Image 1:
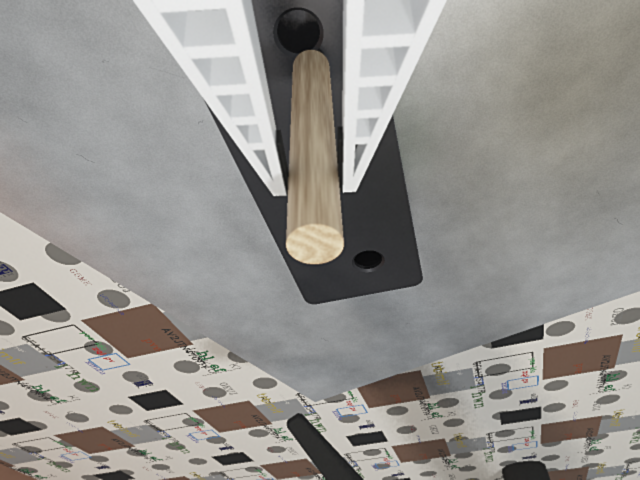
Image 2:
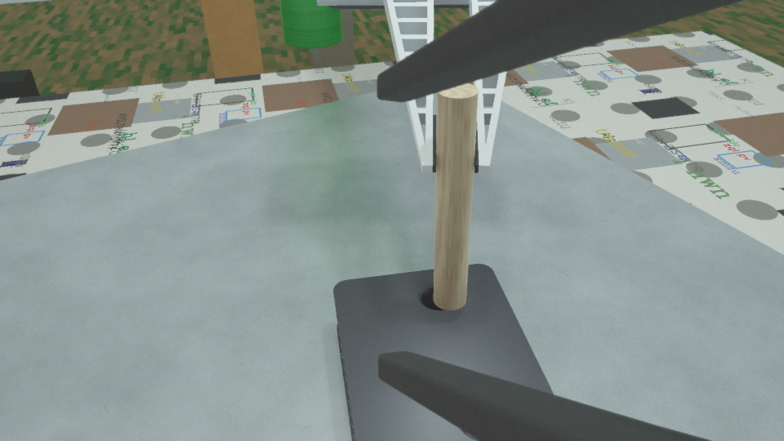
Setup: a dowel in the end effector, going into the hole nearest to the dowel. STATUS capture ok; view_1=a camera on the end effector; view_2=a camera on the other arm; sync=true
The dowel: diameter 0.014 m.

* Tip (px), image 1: (311, 67)
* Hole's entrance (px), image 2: (439, 296)
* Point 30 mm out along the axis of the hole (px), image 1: (297, 70)
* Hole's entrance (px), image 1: (298, 33)
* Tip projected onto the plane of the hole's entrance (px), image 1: (310, 59)
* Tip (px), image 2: (449, 299)
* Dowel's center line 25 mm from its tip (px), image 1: (311, 100)
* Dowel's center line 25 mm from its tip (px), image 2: (451, 252)
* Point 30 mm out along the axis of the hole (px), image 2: (441, 241)
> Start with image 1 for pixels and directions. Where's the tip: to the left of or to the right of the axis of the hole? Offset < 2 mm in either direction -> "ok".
Right
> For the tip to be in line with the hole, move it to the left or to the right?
Left
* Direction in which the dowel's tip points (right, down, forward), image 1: [-0.02, -0.72, 0.70]
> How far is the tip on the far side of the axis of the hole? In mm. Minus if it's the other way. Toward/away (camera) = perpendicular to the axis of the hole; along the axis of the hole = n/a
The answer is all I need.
+10
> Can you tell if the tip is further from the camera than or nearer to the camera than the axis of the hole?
Further
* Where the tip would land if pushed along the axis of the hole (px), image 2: (449, 311)
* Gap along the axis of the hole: 7 mm
